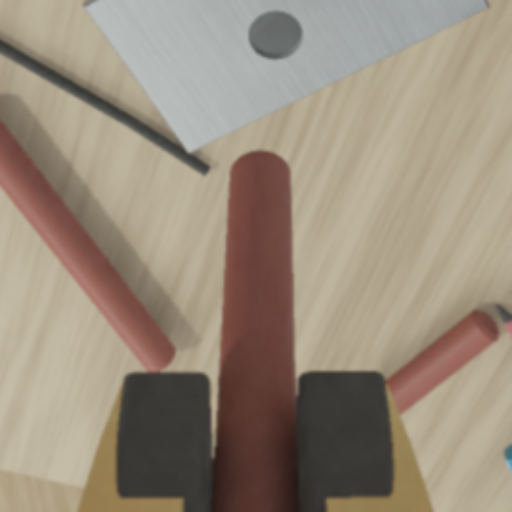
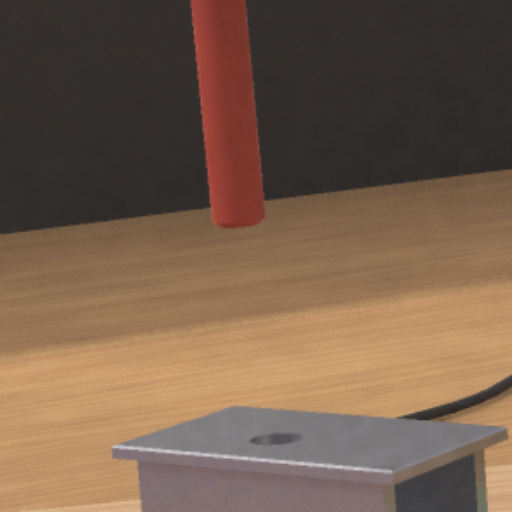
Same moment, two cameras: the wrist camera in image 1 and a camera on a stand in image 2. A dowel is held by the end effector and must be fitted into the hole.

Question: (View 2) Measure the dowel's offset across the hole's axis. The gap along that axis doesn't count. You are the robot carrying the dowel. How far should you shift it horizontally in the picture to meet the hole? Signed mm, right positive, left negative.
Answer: +3.3 mm

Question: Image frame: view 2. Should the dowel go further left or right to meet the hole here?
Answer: right

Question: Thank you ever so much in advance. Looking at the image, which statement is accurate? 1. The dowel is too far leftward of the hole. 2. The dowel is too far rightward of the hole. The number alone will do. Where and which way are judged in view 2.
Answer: 1

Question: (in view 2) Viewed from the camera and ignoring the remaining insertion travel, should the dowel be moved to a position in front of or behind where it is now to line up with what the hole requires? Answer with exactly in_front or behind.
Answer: in_front
